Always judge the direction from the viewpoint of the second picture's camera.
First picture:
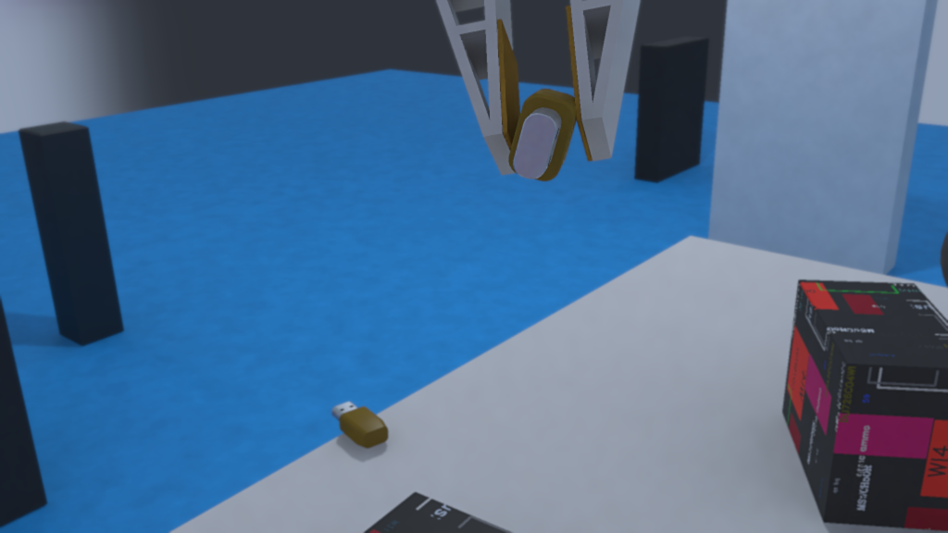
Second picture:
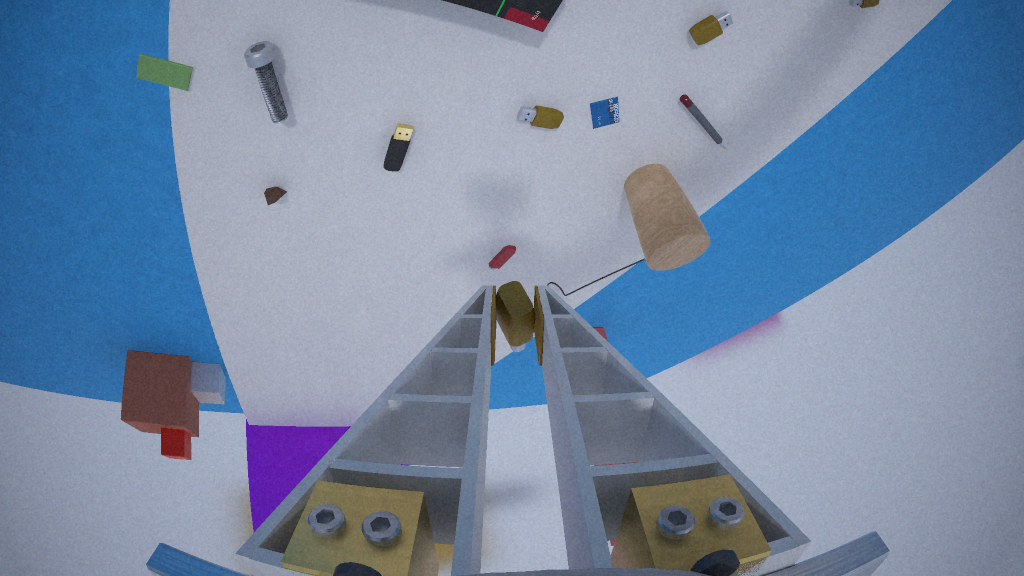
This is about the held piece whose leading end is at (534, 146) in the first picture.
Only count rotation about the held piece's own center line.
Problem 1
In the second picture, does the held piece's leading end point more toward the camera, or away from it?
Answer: away
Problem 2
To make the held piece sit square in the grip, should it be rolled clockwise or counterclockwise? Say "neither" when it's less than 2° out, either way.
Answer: clockwise
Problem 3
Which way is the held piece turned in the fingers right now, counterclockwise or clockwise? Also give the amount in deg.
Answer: 25.1° counterclockwise
